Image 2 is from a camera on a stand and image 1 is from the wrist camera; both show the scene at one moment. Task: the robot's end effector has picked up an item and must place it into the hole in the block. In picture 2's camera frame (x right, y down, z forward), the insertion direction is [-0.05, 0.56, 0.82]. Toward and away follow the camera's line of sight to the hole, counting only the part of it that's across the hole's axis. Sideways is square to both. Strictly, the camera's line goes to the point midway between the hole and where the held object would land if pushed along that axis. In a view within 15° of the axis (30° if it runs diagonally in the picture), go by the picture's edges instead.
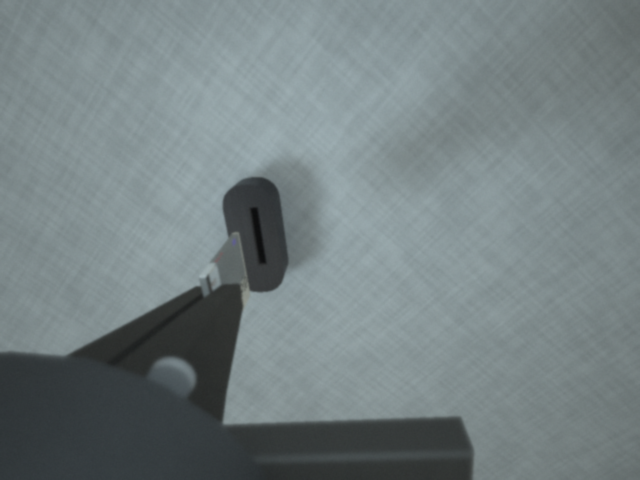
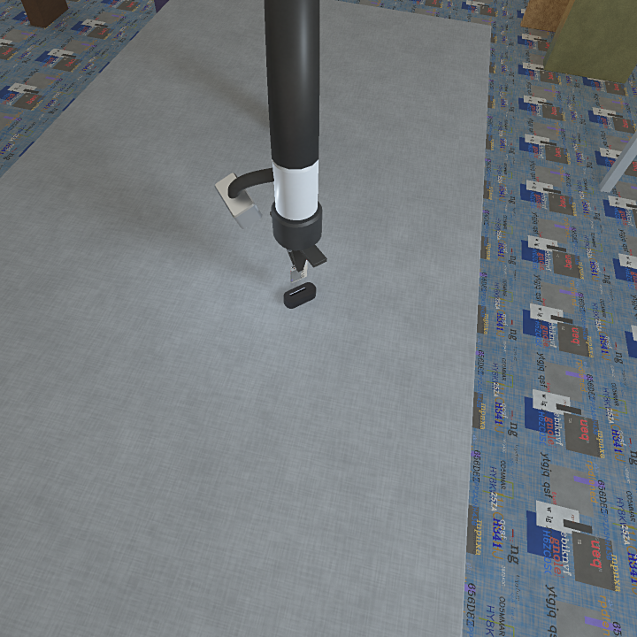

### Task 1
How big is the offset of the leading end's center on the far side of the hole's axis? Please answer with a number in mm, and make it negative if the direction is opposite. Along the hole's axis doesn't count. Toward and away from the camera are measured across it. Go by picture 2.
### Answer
0

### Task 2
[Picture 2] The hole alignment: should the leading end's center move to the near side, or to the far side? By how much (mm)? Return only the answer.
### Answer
0 mm
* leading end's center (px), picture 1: (241, 264)
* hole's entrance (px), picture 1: (258, 237)
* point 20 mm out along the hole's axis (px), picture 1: (246, 257)
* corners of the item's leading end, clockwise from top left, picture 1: (232, 232), (238, 232), (250, 294), (244, 295)
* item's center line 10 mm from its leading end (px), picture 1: (234, 278)
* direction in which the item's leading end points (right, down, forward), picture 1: [0.06, -0.37, 0.93]
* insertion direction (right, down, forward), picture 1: [0.06, -0.37, 0.93]
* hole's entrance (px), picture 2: (298, 291)
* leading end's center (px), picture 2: (298, 279)
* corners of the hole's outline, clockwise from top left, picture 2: (290, 294), (305, 287), (306, 288), (291, 295)
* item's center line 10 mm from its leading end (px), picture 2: (298, 274)
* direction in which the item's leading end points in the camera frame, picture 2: [-0.05, 0.57, 0.82]
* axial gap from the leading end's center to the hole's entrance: 27 mm
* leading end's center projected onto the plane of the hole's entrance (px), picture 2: (298, 291)
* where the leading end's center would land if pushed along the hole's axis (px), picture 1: (258, 237)
